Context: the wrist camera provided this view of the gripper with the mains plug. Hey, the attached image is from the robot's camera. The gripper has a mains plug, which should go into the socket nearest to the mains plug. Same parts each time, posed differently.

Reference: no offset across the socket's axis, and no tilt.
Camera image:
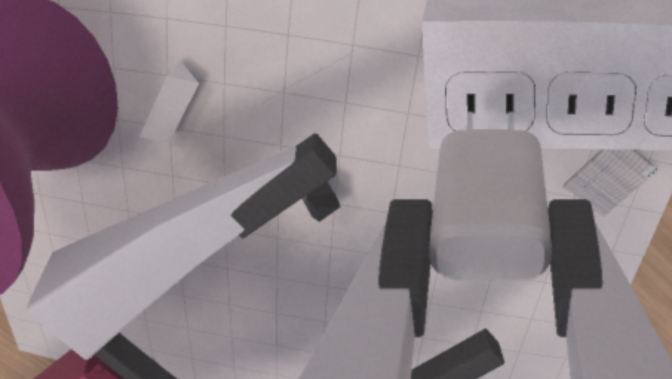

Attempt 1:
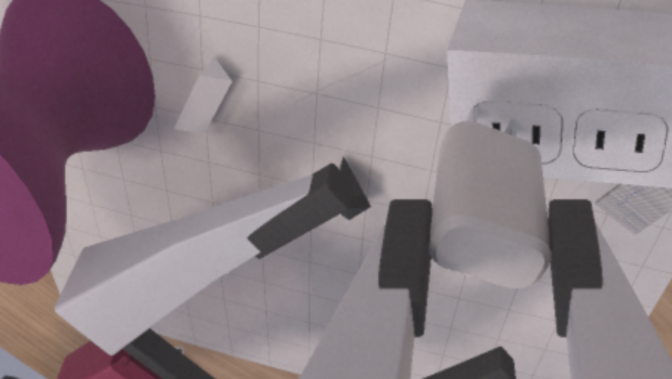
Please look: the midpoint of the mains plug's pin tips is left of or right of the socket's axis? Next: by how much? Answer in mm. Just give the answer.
left, 8.8 mm
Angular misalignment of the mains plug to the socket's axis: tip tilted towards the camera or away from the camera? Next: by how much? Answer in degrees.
away, 6°
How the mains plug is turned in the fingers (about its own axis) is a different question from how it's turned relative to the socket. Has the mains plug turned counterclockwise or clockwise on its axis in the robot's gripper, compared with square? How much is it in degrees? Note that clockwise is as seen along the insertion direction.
clockwise, 23°
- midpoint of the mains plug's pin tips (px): (490, 120)
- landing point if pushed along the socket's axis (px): (490, 118)
